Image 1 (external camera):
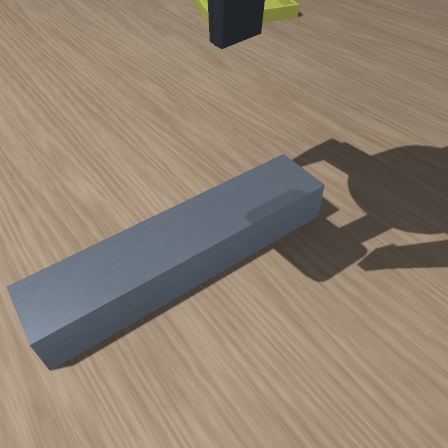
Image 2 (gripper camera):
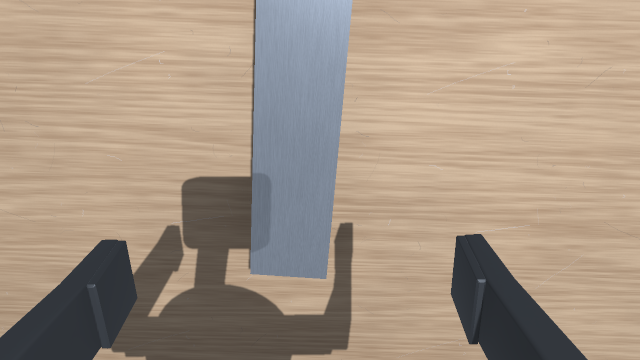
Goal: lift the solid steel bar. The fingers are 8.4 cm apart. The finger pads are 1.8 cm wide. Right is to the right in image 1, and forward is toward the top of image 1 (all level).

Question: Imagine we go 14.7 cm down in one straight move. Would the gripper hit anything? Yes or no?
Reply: No
